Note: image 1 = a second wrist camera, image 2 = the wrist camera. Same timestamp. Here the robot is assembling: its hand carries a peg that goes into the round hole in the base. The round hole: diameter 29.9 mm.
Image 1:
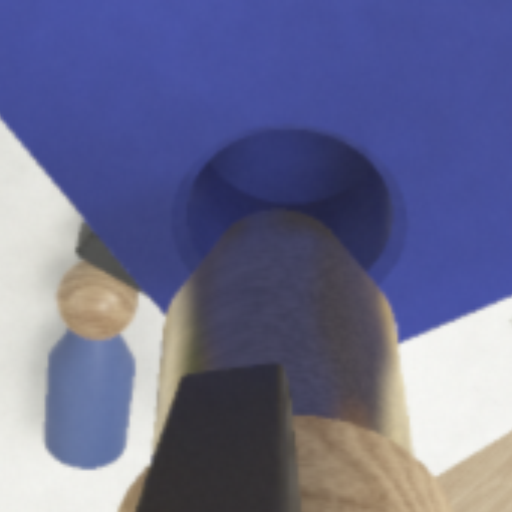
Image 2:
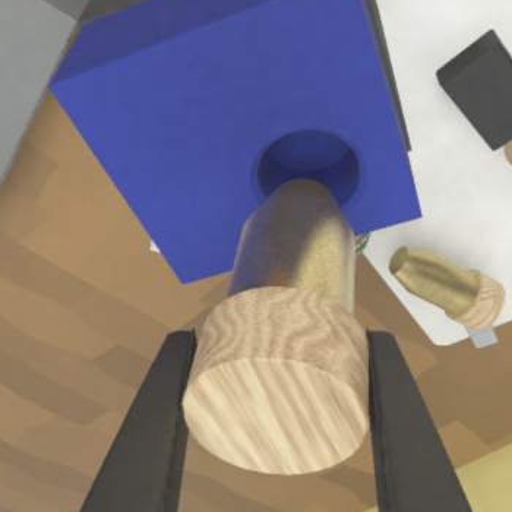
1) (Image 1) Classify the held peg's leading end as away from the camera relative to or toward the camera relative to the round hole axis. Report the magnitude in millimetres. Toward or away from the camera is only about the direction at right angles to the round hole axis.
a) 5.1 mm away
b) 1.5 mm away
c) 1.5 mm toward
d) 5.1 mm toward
c

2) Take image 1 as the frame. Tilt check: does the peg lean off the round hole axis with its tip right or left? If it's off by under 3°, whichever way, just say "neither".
neither

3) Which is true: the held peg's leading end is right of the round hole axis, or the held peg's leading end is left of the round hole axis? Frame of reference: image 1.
Left

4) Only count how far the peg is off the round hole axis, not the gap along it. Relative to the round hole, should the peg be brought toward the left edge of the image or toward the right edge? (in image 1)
It should be brought toward the right edge.

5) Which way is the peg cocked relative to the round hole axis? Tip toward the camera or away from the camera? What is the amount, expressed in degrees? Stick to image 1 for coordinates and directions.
Away, 5.2°

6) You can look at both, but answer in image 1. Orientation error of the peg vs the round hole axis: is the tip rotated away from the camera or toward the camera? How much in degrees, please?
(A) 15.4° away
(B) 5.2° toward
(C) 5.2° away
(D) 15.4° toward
C

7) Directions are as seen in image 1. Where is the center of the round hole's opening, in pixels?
(289, 227)

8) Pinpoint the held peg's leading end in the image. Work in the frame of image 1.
(277, 268)

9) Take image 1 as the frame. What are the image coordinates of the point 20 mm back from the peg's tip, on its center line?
(280, 355)

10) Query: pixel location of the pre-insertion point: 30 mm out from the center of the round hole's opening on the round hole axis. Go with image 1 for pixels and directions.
(287, 366)

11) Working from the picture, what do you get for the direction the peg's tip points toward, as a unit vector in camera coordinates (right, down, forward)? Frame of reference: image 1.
[-0.03, -0.64, 0.77]

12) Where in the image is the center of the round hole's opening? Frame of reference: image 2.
(308, 179)

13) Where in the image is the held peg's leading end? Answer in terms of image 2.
(303, 207)

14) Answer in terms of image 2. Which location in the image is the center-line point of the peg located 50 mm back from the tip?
(286, 335)

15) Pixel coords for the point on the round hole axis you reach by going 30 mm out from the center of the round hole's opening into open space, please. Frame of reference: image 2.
(310, 247)

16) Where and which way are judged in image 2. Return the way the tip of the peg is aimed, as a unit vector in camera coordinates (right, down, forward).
[0.08, -0.67, 0.74]

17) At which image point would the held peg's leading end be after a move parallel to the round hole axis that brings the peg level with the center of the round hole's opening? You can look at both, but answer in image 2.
(302, 183)

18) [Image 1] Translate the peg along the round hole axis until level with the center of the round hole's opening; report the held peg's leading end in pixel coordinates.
(279, 218)
